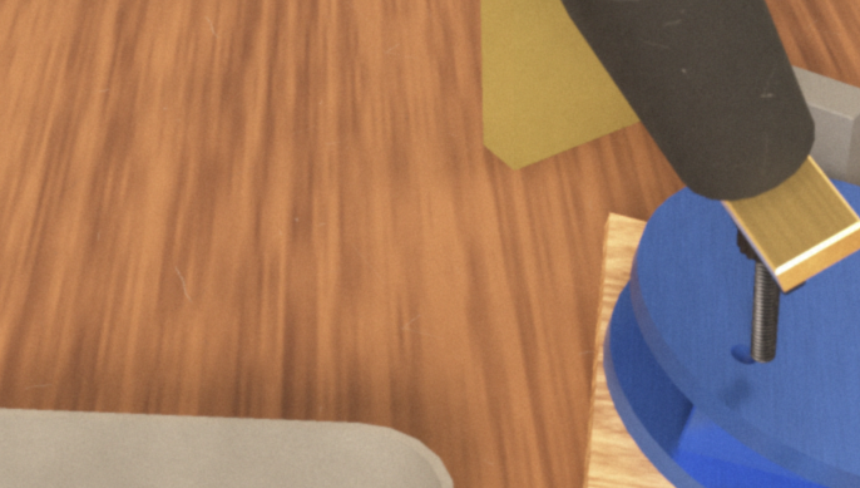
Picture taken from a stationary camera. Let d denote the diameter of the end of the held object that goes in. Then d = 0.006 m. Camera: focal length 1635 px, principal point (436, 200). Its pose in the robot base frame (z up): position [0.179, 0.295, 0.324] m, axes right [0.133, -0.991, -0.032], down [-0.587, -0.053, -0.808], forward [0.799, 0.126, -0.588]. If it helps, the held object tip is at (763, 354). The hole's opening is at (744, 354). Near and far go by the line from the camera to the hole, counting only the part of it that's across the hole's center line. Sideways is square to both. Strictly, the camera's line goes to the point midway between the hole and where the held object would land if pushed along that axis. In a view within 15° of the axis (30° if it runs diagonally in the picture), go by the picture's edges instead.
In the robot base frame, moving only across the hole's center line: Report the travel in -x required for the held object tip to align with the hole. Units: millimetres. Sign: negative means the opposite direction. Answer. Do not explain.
-5.0
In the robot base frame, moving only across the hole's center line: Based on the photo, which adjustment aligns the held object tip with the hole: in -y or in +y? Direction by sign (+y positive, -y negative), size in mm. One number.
2.5
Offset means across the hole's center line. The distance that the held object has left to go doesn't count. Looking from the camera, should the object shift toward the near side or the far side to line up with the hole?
Far side
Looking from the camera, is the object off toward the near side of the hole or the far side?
Near side
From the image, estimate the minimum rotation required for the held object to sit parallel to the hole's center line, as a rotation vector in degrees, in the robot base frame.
[17, 5, 1]
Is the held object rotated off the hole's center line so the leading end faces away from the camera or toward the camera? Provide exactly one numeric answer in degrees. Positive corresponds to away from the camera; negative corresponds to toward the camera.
10
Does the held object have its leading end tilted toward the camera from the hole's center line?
no
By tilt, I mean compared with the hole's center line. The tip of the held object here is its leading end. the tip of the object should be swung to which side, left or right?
left
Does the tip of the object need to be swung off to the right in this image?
No.
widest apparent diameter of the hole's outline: 29 px
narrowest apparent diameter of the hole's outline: 17 px
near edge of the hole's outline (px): (740, 362)
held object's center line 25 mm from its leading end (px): (767, 276)
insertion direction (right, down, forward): [-0.21, 0.77, 0.60]
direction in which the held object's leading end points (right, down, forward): [0.09, 0.76, 0.65]
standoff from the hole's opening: 5.5 mm
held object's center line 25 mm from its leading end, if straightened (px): (800, 274)
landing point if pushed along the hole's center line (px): (755, 371)
